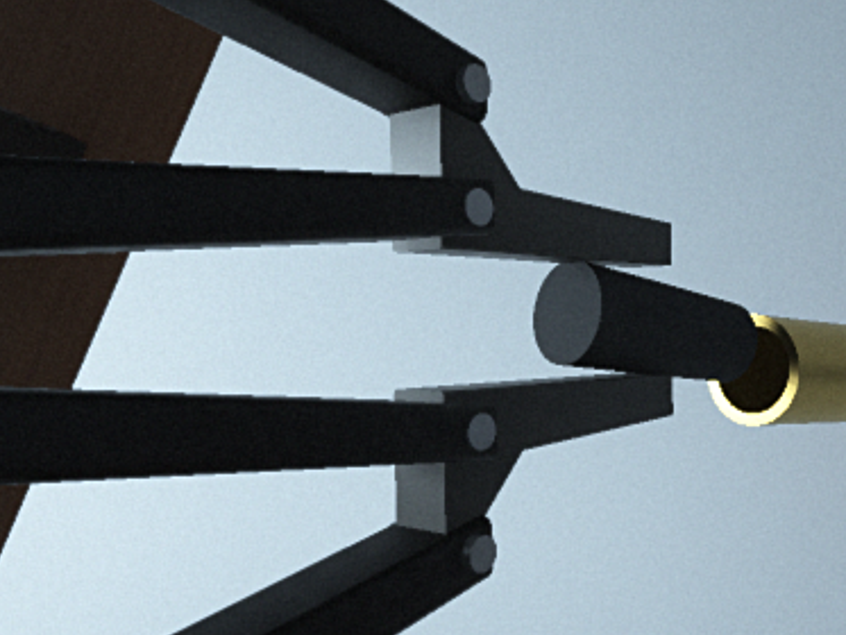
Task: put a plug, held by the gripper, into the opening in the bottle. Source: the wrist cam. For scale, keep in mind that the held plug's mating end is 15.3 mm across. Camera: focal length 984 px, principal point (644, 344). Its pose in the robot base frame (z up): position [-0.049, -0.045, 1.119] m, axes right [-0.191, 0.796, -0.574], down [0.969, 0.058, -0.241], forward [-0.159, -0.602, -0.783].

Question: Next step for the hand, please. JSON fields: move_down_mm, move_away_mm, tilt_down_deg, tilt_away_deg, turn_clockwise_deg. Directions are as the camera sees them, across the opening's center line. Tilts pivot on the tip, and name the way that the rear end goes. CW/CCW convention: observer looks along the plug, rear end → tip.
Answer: {"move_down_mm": 4.6, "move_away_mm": -0.6, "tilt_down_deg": 5, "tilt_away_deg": -6, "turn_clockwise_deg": 0}
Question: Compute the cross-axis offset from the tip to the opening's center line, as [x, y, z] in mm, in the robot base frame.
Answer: [4.5, 0.7, -0.9]
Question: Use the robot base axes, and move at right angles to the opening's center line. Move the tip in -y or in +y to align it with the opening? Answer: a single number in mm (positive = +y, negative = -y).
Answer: 0.7
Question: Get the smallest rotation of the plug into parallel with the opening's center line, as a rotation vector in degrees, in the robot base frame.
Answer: [-6, 4, 2]
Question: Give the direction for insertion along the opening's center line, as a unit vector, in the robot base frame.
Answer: [-0.21, 0.07, -0.98]
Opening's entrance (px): (752, 369)
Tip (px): (726, 342)
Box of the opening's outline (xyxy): [716, 325, 789, 414]
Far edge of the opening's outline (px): (716, 367)
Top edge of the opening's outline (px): (754, 325)
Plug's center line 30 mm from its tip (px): (597, 318)
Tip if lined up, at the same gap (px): (727, 368)
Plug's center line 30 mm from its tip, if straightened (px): (609, 333)
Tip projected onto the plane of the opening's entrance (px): (750, 344)
